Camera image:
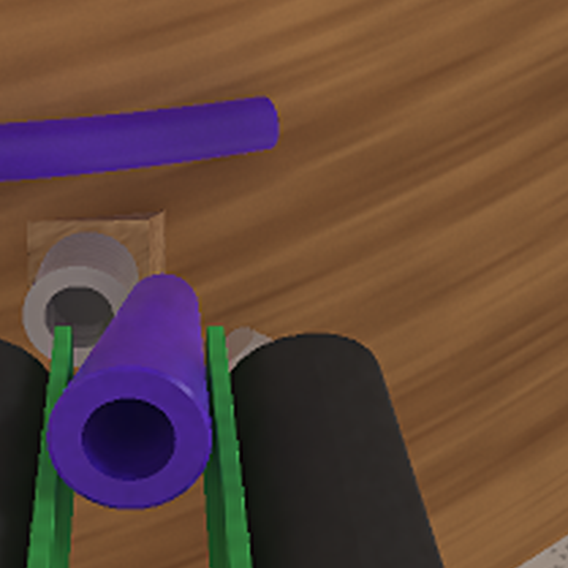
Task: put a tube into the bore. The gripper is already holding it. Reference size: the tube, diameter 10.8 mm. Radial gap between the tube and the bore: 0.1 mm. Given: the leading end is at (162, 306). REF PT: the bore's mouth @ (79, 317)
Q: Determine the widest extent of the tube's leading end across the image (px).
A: 71 px
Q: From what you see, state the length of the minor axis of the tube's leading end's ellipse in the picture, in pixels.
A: 65 px
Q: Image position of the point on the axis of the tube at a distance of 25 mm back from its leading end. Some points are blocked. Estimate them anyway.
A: (158, 324)
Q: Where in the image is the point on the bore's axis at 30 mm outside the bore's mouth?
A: (63, 378)
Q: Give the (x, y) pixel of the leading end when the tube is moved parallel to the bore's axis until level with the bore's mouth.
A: (162, 295)
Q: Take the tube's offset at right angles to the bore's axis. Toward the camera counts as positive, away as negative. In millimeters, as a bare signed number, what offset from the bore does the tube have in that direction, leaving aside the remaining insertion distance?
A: 5
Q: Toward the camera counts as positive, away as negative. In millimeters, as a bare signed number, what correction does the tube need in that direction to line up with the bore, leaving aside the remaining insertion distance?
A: -5
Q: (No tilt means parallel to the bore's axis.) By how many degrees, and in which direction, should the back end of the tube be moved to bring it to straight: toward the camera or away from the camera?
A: 10°, away from the camera
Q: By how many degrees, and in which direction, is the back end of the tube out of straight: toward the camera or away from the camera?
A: 10°, toward the camera
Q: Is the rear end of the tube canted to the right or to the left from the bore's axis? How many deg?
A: Left, 3°
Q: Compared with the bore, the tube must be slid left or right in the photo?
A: Left
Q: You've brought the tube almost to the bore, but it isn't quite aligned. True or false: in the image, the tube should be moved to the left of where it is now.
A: True
